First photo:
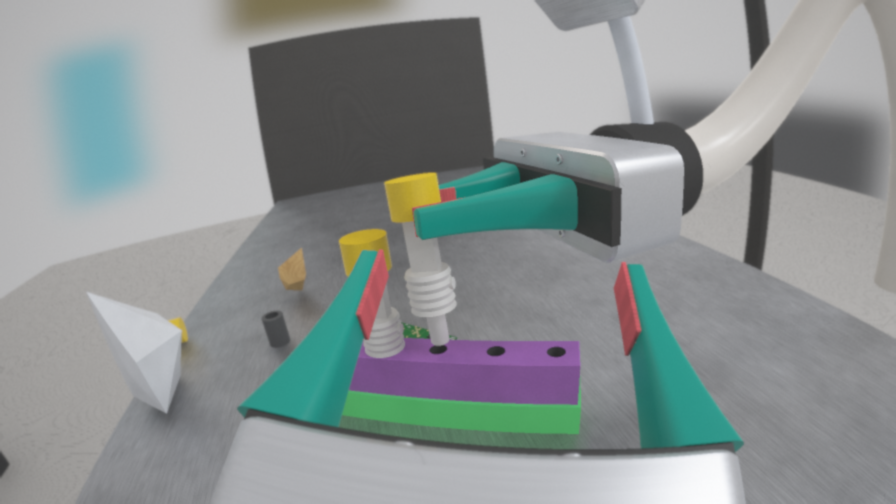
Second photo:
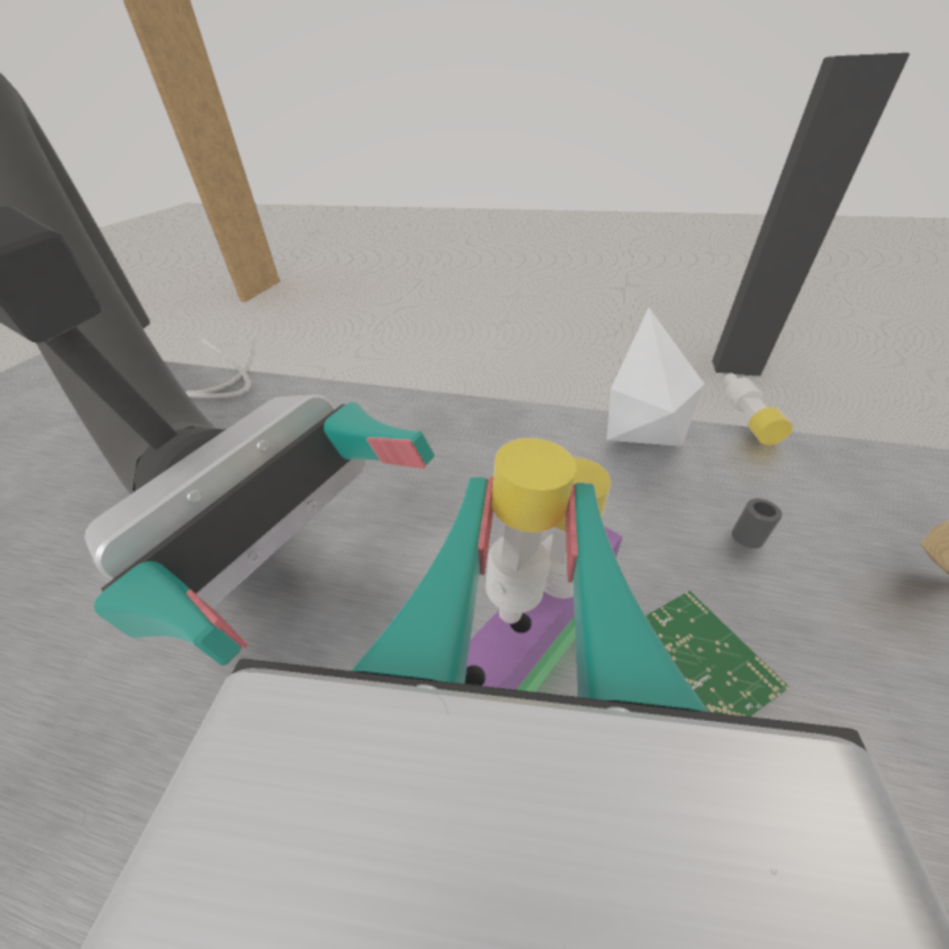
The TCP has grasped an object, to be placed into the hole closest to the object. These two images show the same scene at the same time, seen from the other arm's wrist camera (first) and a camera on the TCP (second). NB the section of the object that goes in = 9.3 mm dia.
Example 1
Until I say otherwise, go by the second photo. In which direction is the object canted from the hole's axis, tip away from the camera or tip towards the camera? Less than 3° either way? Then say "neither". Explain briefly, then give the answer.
Tip at (509, 613)
50 mm back along its center line: (522, 536)
If it were straight, that would be at (513, 537)
The difference has a component of 2.5 px away from the camera
At about 2.24 px/mm, that's 2.5 / 2.24 = 1.1 mm
Its top leans asin(1.1 / 50) = 1° that way, so its tip points towards the camera
Final answer: neither

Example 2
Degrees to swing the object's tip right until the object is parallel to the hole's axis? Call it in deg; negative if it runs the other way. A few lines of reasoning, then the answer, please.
Tip at (509, 613)
50 mm back along its center line: (522, 536)
If it were straight, that would be at (513, 537)
The difference has a component of 9.3 px right
At about 2.9 px/mm, that's 9.3 / 2.9 = 3.2 mm
Its top leans asin(3.2 / 50) = 4° that way, so its tip points left
Final answer: 4

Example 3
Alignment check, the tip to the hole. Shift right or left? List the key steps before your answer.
Tip at (509, 613), hole at (520, 622)
Gap along the axis ≈ 7.7 mm
Pushed straight in, it lands at (509, 622)
Its miss has a component of 11.1 px left
Scale that way ≈ 2.31 px/mm
Offset = 11.1 / 2.31 = 4.8 mm
Final answer: Right
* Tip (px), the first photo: (440, 341)
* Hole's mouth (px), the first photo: (438, 349)
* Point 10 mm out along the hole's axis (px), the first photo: (435, 333)
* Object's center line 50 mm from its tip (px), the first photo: (422, 248)
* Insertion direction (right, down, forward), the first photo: [0.12, 0.94, 0.33]
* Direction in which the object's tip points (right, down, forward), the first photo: [0.16, 0.95, 0.28]
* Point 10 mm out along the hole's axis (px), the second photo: (521, 610)
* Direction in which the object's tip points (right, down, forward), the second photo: [-0.04, 0.75, 0.66]
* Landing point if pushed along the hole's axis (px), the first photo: (442, 353)
